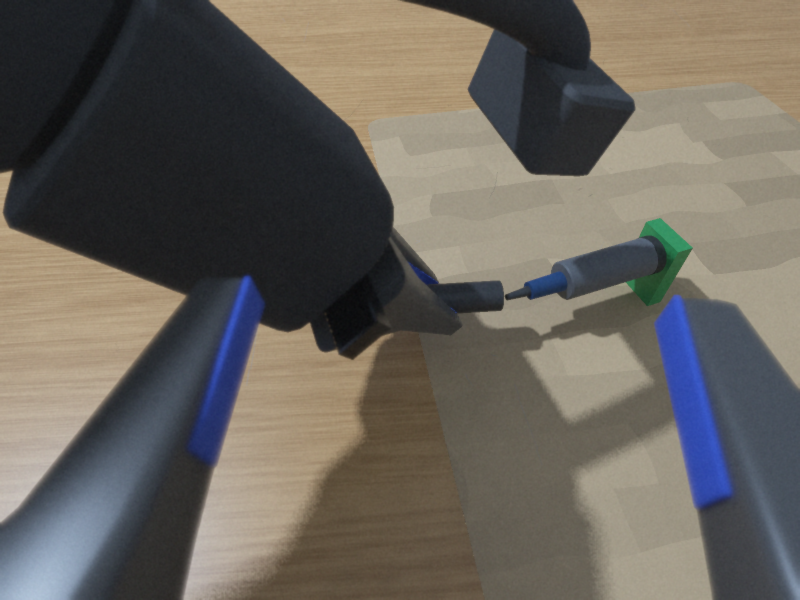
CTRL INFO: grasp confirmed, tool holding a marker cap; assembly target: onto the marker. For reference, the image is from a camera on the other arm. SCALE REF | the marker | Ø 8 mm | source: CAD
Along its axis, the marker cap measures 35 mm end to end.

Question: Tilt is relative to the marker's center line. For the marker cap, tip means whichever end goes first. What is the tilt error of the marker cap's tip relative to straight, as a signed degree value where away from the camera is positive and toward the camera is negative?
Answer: -9°
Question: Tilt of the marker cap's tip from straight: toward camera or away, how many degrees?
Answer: Toward, 9°
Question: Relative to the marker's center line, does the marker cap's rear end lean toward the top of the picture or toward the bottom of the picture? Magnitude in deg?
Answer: 13 degrees up
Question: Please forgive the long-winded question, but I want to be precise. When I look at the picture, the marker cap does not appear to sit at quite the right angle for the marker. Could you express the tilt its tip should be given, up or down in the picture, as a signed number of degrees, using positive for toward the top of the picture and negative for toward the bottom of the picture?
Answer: +13°
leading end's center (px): (500, 295)
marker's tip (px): (506, 297)
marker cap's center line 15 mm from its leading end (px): (461, 297)
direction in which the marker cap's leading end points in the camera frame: [1.00, -0.06, 0.04]
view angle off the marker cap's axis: 76 degrees
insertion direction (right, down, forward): [0.94, -0.27, 0.21]
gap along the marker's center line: 1.7 mm
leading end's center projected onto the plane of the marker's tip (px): (504, 294)
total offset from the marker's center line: 1.6 mm
